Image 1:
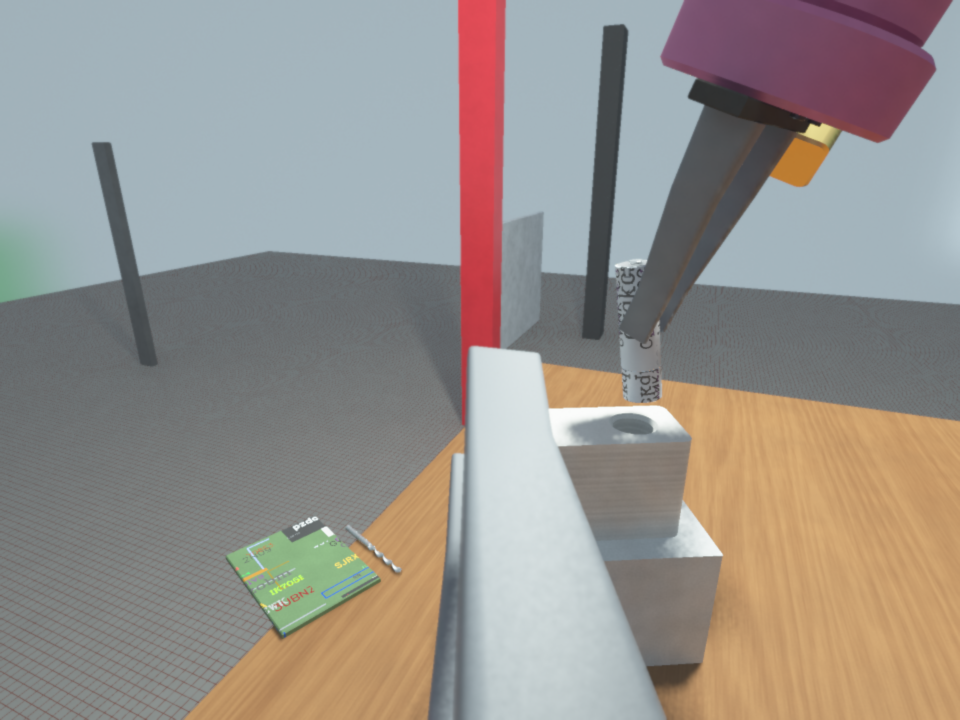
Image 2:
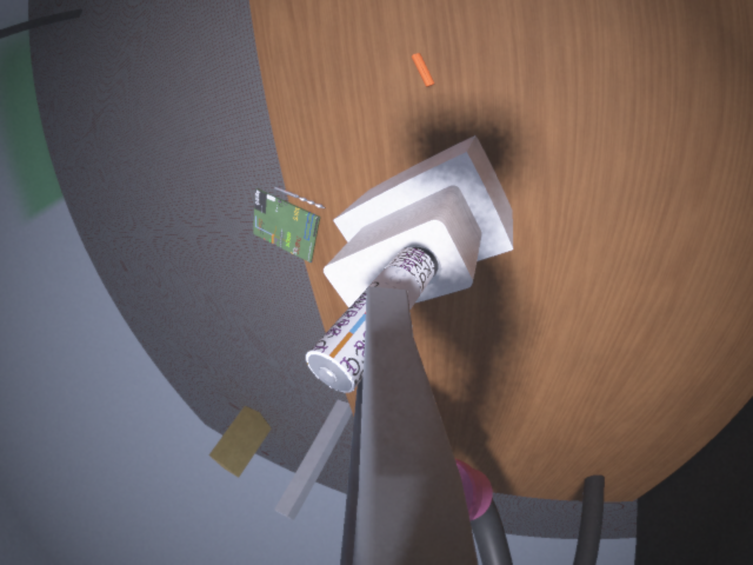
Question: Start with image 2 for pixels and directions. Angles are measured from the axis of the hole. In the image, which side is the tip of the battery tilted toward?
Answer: Right

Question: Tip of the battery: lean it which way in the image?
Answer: Left

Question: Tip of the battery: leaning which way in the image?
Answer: Right

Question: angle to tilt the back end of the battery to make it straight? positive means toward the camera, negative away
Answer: +4°

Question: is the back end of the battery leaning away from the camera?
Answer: yes

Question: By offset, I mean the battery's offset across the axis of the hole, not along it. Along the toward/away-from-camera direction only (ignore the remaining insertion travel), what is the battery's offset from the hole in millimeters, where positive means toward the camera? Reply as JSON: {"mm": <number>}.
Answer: {"mm": 7.9}

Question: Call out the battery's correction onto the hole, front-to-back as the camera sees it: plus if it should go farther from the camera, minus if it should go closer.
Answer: +7.9 mm
